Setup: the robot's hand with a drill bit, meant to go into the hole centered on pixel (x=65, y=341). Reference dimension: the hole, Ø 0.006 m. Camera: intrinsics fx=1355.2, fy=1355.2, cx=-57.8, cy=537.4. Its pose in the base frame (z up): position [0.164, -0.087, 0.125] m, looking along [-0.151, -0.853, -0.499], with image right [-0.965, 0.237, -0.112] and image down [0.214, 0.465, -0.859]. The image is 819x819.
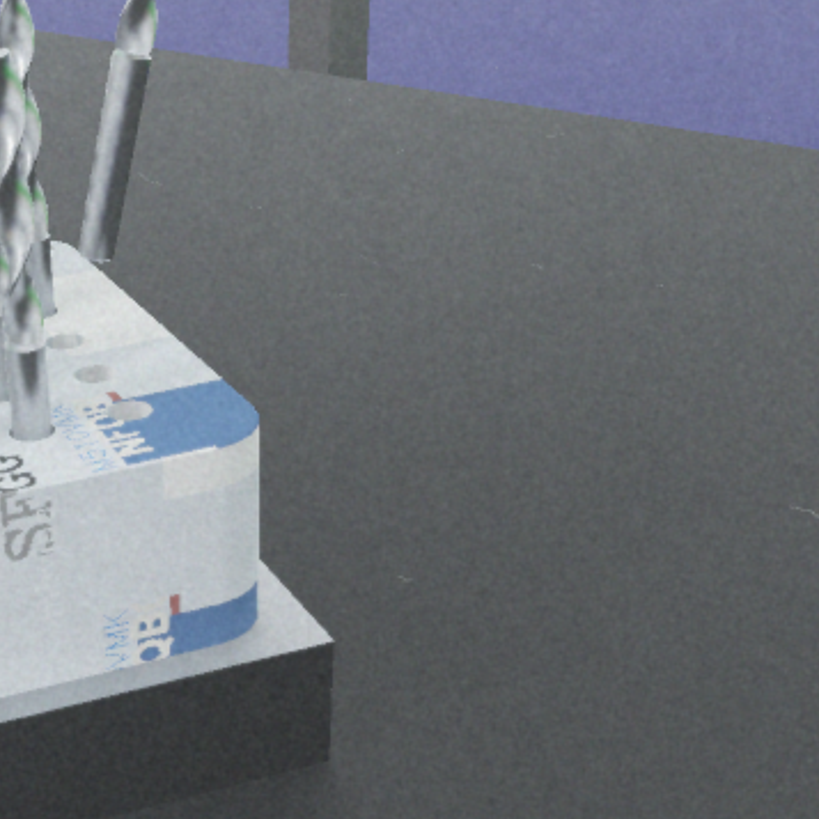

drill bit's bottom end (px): x=95, y=257
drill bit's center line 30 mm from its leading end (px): x=135, y=34
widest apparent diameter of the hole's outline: 41 px
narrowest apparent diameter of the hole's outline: 16 px
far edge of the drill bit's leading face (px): x=94, y=252
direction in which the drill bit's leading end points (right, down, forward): [-0.12, 0.86, 0.50]
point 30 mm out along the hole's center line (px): x=50, y=134
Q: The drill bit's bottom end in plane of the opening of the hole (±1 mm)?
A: no
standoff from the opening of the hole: 12 mm
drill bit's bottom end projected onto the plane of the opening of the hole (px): x=99, y=339
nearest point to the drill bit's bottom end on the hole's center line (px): x=59, y=259
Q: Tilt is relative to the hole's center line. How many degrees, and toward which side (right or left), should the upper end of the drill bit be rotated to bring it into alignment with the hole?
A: 13° to the left
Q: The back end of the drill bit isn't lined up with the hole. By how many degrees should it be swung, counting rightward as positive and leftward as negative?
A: -13°
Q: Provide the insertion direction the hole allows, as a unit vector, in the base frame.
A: [0.00, 0.00, -1.00]
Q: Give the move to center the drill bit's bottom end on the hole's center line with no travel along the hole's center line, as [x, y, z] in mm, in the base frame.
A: [4.7, -1.8, 0.0]
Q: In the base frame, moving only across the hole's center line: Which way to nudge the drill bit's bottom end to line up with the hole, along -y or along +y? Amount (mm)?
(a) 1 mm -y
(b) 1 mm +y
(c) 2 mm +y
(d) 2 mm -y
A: d
